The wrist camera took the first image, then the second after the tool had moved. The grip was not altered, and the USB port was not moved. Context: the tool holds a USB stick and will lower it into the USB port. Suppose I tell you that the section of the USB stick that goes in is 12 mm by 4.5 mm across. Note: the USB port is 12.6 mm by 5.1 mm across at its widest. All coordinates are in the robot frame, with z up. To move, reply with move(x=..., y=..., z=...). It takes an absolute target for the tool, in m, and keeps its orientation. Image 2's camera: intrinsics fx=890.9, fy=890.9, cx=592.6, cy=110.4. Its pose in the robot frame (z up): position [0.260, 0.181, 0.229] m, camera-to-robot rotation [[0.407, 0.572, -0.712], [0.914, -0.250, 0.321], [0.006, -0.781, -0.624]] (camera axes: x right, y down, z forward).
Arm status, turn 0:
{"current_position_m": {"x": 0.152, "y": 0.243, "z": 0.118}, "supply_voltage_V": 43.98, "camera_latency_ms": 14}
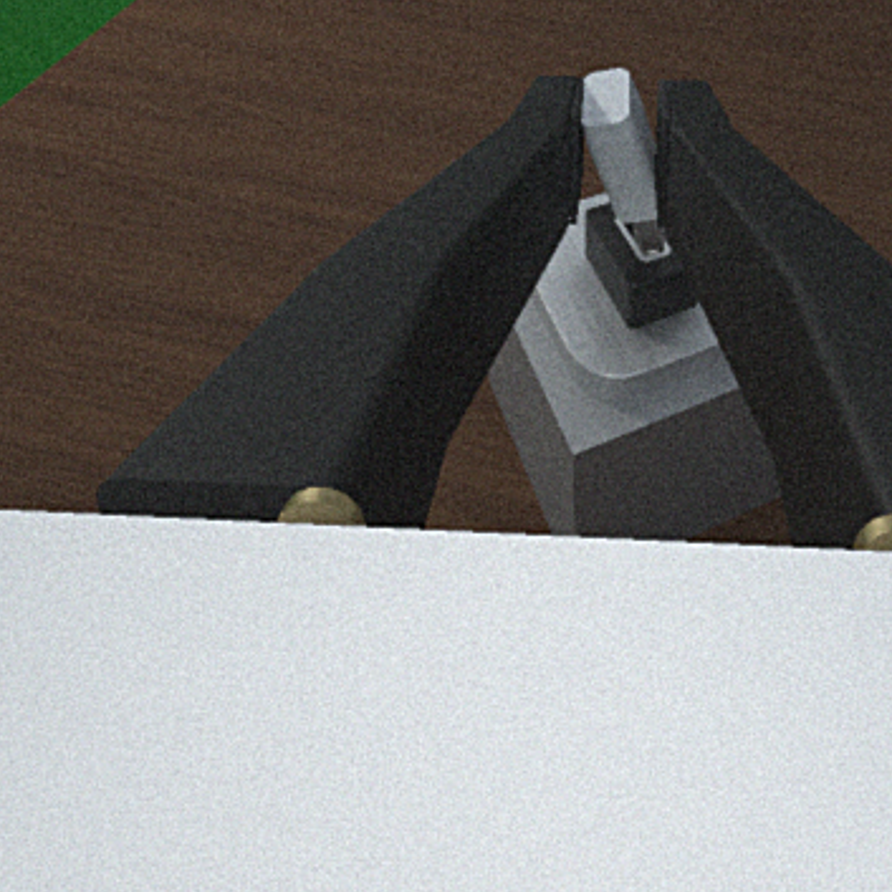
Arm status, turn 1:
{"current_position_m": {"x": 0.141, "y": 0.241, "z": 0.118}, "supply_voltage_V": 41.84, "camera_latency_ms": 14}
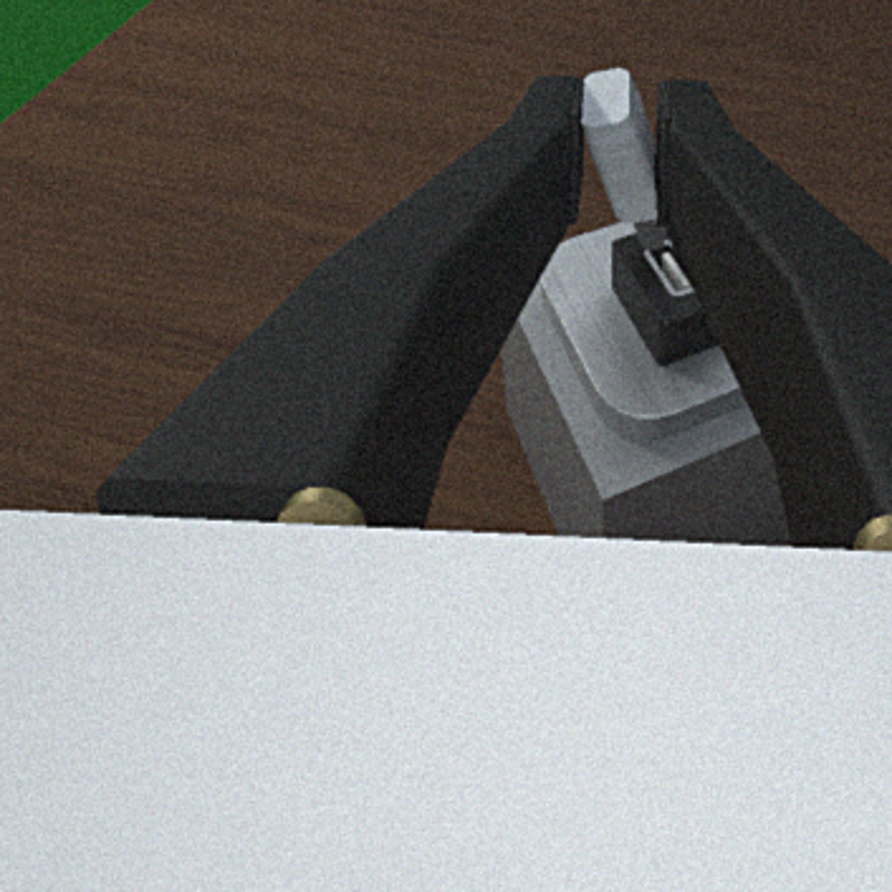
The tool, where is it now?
{"x": 0.141, "y": 0.241, "z": 0.118}

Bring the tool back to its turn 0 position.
move(x=0.152, y=0.243, z=0.118)

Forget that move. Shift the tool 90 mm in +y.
move(x=0.141, y=0.331, z=0.118)
